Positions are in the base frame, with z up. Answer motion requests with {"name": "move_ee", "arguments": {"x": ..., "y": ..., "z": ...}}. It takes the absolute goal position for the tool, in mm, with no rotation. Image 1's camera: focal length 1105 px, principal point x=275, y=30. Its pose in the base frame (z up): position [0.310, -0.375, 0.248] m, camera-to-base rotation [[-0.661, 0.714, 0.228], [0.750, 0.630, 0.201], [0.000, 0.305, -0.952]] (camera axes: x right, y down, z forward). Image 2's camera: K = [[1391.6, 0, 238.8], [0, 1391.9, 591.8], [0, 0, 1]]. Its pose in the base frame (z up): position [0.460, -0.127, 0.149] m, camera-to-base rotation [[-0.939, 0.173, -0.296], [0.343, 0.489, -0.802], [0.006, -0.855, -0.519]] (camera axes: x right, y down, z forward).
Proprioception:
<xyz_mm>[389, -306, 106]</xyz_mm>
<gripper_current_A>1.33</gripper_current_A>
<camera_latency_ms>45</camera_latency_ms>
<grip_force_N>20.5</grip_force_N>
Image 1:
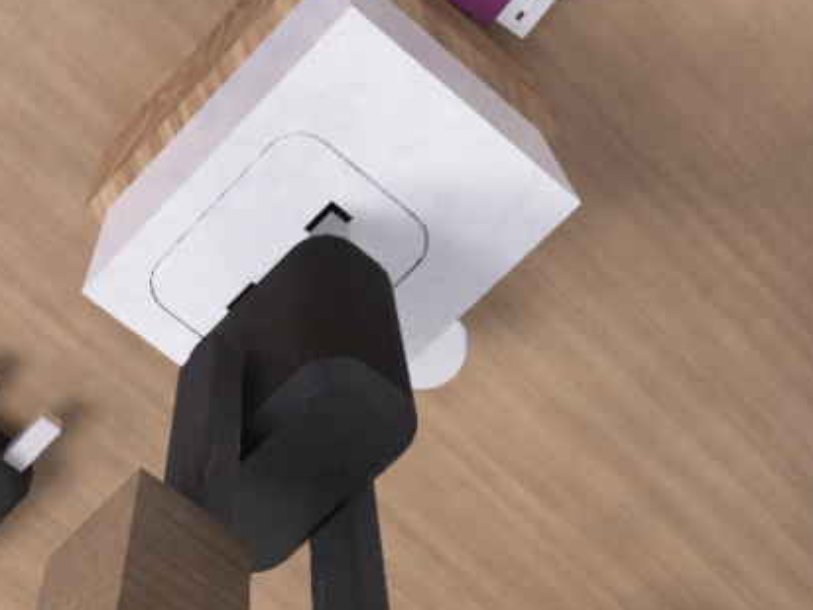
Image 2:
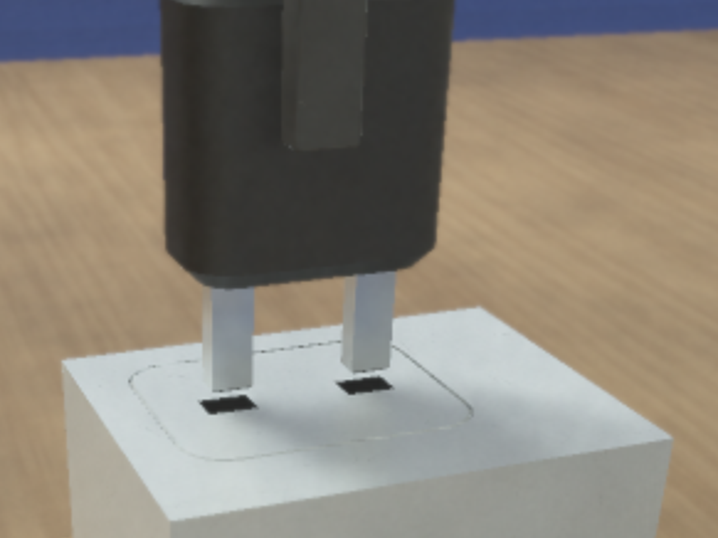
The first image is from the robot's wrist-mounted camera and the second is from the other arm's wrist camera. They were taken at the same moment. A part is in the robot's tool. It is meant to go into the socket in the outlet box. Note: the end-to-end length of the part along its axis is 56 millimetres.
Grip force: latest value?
20.5 N
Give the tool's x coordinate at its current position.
389 mm
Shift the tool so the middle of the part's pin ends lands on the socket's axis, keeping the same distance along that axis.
{"name": "move_ee", "arguments": {"x": 389, "y": -306, "z": 106}}
